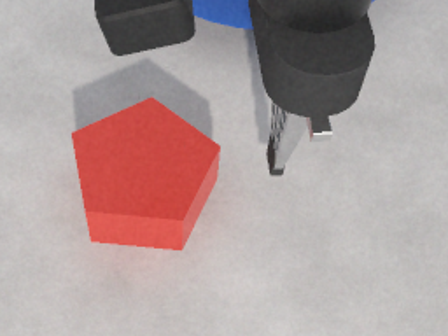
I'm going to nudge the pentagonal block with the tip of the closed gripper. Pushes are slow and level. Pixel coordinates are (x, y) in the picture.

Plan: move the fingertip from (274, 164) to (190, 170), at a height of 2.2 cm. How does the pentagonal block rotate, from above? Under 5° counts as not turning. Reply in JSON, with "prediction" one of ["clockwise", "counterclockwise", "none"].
{"prediction": "none"}
